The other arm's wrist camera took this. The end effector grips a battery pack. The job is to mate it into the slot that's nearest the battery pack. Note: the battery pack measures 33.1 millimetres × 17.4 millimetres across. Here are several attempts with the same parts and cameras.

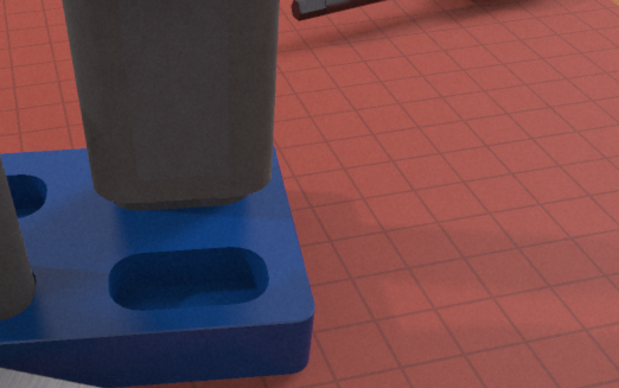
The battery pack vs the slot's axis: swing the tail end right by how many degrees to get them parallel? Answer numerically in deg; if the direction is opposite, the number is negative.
0

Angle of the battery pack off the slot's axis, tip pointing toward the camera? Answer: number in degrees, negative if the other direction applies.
0

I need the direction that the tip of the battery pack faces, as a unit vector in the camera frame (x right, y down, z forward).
[0.02, 0.67, 0.74]

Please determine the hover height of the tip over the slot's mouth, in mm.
26

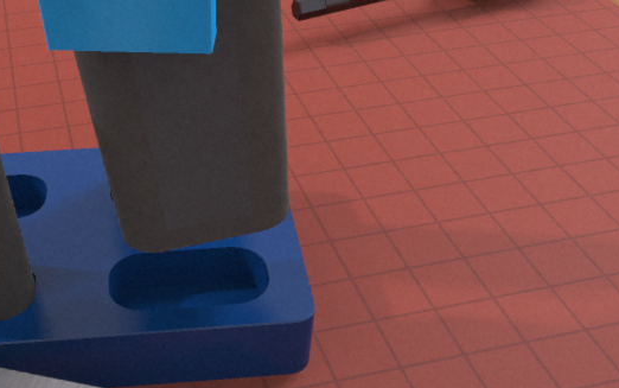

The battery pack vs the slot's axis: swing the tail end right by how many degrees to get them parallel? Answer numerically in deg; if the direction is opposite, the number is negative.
5

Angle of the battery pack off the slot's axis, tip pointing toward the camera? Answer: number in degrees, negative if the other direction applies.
-1

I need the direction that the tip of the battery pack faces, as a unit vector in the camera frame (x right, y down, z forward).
[0.11, 0.65, 0.75]

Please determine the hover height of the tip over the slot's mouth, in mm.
16

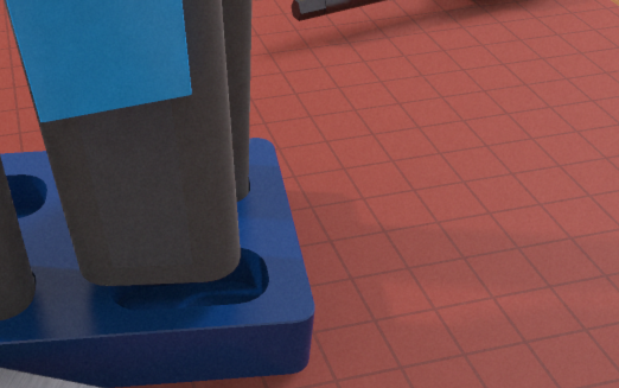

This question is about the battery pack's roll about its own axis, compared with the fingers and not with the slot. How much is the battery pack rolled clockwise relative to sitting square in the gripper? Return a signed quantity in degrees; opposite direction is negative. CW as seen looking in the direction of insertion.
15

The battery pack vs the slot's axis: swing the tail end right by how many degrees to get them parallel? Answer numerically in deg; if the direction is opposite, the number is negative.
4

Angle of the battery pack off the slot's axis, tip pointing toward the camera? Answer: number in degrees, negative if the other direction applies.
2

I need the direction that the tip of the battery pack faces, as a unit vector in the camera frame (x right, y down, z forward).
[0.08, 0.69, 0.72]

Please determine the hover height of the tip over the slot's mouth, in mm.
6

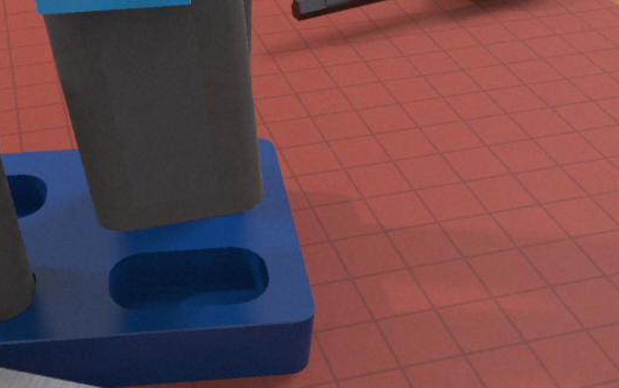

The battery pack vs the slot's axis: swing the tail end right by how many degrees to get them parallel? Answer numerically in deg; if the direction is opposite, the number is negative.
6

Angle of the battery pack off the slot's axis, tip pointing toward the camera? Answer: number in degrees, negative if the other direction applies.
10

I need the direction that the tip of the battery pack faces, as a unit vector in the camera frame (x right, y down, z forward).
[0.14, 0.78, 0.61]

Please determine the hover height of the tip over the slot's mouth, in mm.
17
